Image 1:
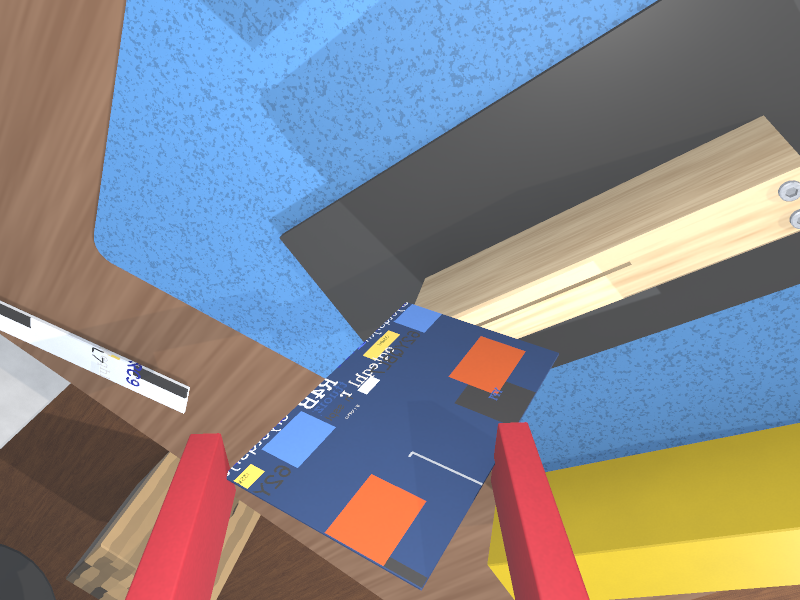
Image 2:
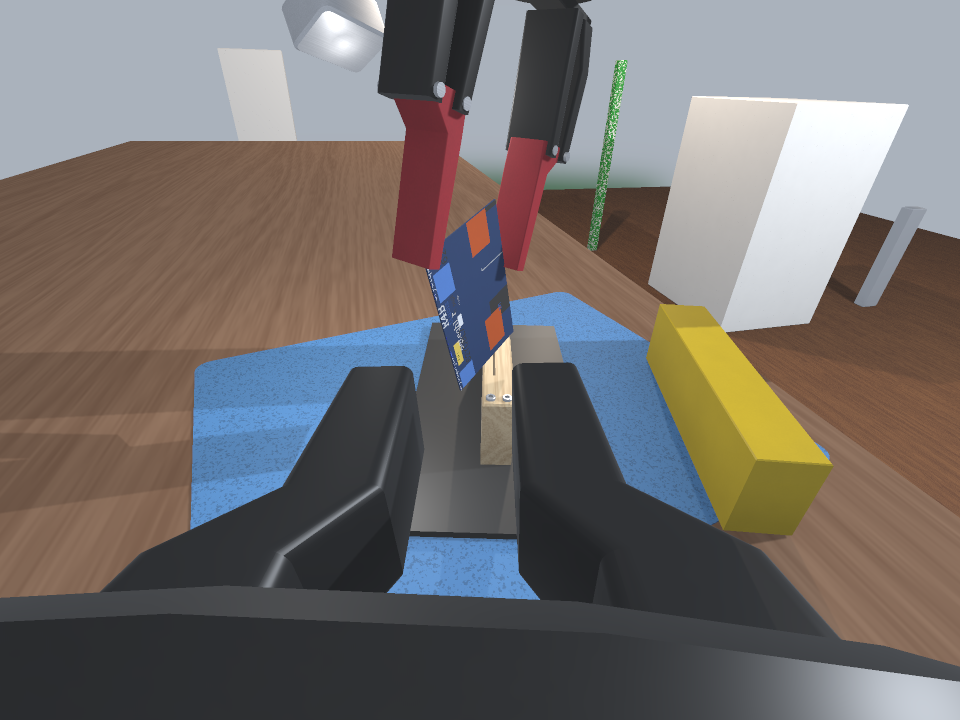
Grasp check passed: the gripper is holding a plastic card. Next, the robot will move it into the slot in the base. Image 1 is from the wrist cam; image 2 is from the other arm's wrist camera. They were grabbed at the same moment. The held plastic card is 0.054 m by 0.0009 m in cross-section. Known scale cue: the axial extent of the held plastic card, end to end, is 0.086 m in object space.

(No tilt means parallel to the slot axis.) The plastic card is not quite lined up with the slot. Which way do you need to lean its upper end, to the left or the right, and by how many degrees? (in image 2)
To the right, 10°

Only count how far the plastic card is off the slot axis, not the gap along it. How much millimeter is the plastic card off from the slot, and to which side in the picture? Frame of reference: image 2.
3.3 mm to the left

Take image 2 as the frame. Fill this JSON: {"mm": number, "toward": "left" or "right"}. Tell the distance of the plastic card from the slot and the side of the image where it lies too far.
{"mm": 3.3, "toward": "left"}

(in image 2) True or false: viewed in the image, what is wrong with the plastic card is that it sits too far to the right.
False

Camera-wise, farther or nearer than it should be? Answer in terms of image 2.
Nearer

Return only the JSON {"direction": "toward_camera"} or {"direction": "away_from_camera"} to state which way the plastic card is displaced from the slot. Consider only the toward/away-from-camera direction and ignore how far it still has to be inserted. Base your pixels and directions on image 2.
{"direction": "toward_camera"}

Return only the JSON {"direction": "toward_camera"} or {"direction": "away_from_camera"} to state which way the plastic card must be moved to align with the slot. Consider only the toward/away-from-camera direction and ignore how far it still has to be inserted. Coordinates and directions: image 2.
{"direction": "away_from_camera"}

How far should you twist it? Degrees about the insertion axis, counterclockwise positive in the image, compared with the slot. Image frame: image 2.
+36

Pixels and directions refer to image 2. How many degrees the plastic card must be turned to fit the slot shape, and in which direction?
36° counterclockwise

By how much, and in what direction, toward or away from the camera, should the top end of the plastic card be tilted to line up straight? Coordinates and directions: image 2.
14° away from the camera
